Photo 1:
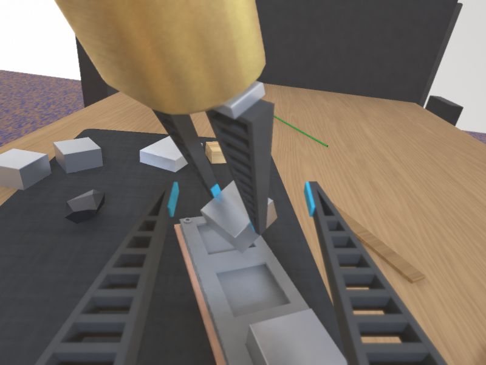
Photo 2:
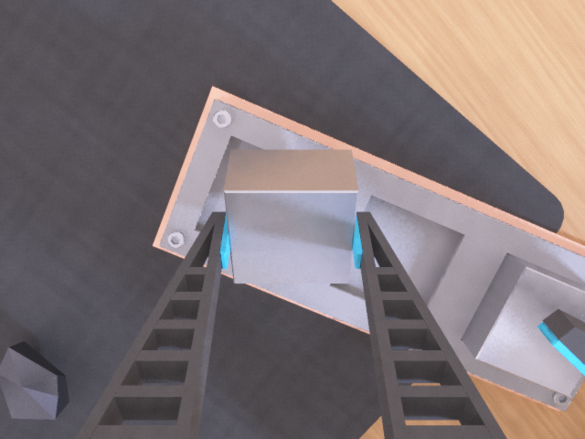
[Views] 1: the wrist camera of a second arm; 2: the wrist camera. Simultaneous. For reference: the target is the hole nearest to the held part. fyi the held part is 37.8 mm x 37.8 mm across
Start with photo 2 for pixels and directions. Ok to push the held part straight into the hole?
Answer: Not yet. Tilt the held part's back end 28 deg up in the image, pivoting on its leading end. Roll it 22 deg clockwise, as seen from its back end. Move the held part 12 mm left and 6 mm down in the image. Then slide it straight in.
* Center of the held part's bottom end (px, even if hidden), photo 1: (242, 222)
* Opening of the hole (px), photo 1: (225, 235)
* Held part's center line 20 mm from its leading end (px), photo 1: (236, 207)
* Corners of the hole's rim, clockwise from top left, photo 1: (195, 224), (238, 218), (256, 246), (208, 254)
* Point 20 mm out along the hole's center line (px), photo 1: (227, 214)
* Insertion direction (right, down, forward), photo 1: [-0.11, 0.87, 0.47]
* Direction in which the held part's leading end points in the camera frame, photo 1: [0.23, 0.64, 0.73]
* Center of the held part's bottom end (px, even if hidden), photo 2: (291, 196)
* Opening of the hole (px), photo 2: (260, 203)
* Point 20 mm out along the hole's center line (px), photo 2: (255, 214)
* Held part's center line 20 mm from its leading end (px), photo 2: (291, 236)
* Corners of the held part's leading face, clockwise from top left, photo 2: (232, 149), (349, 149), (342, 237), (240, 237)
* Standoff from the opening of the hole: 17 mm
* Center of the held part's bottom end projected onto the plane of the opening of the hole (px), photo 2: (292, 189)
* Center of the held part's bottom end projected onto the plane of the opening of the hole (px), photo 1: (240, 240)
